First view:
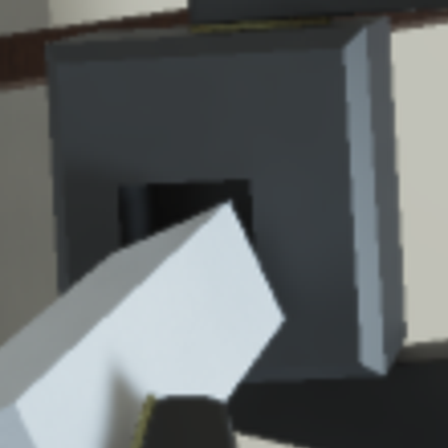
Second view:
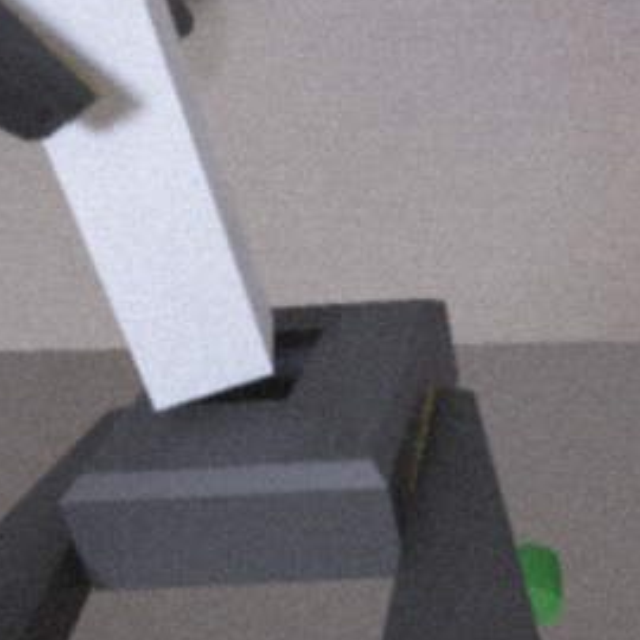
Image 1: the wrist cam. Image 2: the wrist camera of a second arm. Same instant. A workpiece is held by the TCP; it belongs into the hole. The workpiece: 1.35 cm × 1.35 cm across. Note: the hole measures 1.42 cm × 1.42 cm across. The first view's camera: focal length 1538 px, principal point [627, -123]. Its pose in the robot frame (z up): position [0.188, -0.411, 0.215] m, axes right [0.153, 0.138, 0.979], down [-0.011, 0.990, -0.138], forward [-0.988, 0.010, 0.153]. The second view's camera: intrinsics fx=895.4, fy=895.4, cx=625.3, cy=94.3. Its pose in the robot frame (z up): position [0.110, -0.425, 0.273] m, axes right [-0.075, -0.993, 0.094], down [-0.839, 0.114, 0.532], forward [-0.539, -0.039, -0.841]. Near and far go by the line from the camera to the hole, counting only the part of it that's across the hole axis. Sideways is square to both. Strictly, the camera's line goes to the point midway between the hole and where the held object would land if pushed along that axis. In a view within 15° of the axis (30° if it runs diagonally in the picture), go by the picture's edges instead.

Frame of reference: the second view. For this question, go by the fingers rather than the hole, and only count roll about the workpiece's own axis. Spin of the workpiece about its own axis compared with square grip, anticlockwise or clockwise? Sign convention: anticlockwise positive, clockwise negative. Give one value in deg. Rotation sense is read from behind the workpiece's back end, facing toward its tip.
+21
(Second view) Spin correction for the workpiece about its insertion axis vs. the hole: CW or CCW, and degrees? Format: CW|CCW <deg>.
CW 21
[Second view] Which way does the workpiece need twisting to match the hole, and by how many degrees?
Clockwise, 21°
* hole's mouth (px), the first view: [187, 249]
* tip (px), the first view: [197, 286]
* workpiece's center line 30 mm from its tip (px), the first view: [91, 400]
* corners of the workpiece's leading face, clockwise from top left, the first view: [111, 254], [228, 202], [283, 319], [166, 370]
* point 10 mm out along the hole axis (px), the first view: [156, 273]
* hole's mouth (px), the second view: [253, 364]
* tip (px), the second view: [218, 359]
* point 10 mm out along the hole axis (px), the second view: [235, 301]
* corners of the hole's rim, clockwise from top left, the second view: [222, 333], [323, 328], [288, 399], [174, 405]
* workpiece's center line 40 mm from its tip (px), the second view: [109, 70]
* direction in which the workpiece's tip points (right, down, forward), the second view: [0.13, 0.92, 0.38]
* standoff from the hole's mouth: 2.5 mm
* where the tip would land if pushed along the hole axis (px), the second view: [222, 374]
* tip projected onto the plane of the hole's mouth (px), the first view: [204, 280]
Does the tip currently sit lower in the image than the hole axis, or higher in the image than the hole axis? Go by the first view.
lower
